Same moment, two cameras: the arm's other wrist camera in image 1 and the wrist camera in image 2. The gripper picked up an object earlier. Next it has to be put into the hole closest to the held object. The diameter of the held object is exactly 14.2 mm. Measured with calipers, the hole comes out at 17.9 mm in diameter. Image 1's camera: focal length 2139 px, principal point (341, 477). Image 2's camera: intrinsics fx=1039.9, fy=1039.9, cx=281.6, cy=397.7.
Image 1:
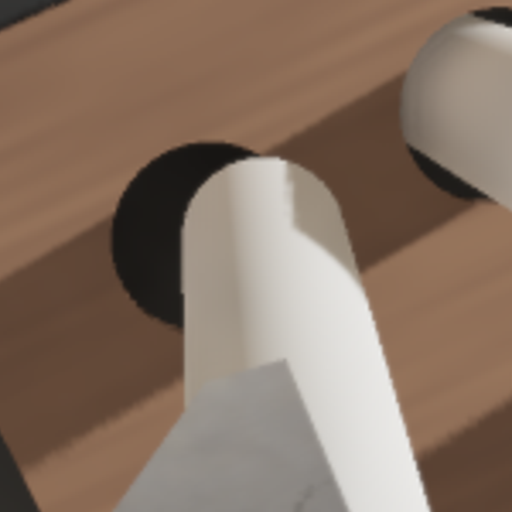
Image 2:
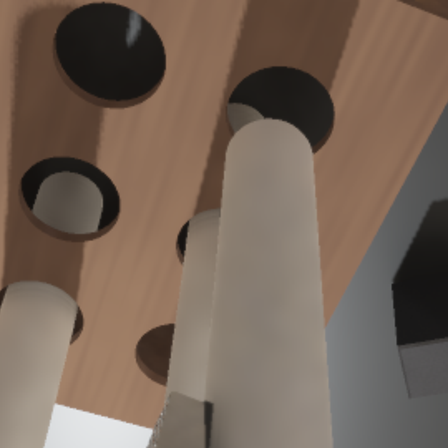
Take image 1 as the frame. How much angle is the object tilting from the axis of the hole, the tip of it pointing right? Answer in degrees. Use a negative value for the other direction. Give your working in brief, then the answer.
Tip at (263, 234)
30 mm back along its center line: (278, 337)
If it were straight, that would be at (323, 306)
The difference has a component of 44.3 px left
At about 13.23 px/mm, that's 44.3 / 13.23 = 3.3 mm
Its rear end leans asin(3.3 / 30) = 6° that way, so its tip points right
Answer: 6
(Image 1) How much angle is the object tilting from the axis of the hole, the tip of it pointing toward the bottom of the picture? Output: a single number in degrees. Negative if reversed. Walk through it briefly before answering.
Tip at (263, 234)
30 mm back along its center line: (278, 337)
If it were straight, that would be at (323, 306)
The difference has a component of 29.8 px toward the bottom of the picture
At about 13.11 px/mm, that's 29.8 / 13.11 = 2.3 mm
Its rear end leans asin(2.3 / 30) = 4° that way, so its tip points toward the top of the picture
Answer: -4
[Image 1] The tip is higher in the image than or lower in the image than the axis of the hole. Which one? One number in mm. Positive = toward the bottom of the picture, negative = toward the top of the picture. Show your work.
Tip at (263, 234), hole at (209, 240)
Gap along the axis ≈ 6.2 mm
Pushed straight in, it lands at (253, 222)
Its miss has a component of 16.1 px toward the top of the picture
Scale that way ≈ 10.96 px/mm
Offset = 16.1 / 10.96 = 1.5 mm
Answer: -1.5
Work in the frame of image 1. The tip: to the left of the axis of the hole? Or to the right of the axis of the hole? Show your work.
Tip at (263, 234), hole at (209, 240)
Gap along the axis ≈ 6.2 mm
Pushed straight in, it lands at (253, 222)
Its miss has a component of 43.7 px right
Scale that way ≈ 10.98 px/mm
Offset = 43.7 / 10.98 = 4.0 mm
Answer: right
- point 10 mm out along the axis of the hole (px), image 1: (224, 261)
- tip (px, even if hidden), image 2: (269, 158)
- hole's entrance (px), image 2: (280, 117)
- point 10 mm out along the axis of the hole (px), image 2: (279, 149)
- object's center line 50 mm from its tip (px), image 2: (267, 328)
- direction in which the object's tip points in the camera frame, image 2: [-0.01, -0.60, 0.80]
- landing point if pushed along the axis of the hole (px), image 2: (270, 137)
